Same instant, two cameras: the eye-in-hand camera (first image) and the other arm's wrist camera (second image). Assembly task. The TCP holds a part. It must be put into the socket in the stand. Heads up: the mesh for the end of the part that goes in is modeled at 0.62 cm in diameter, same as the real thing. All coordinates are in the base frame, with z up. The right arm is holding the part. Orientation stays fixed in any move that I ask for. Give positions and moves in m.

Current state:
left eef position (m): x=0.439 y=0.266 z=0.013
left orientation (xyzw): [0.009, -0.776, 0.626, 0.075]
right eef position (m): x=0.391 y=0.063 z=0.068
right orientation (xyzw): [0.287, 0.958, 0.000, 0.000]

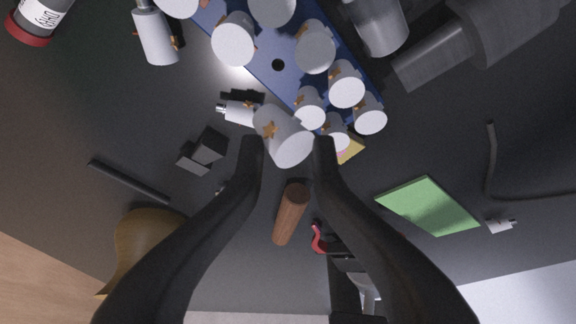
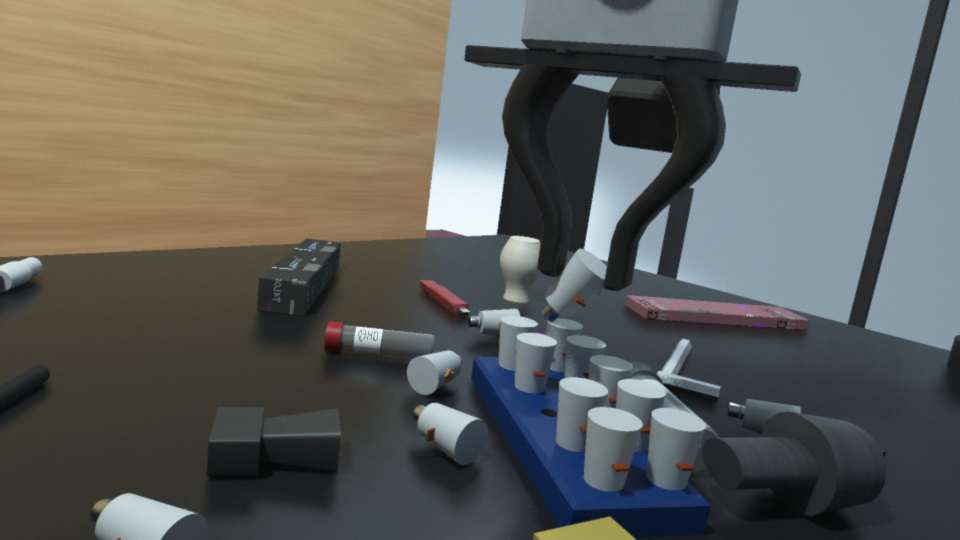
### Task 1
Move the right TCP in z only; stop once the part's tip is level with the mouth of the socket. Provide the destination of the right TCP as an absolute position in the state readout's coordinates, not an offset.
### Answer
x=0.391 y=0.063 z=0.029
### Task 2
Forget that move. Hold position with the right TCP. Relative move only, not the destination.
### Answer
x=0.000 y=0.000 z=0.000
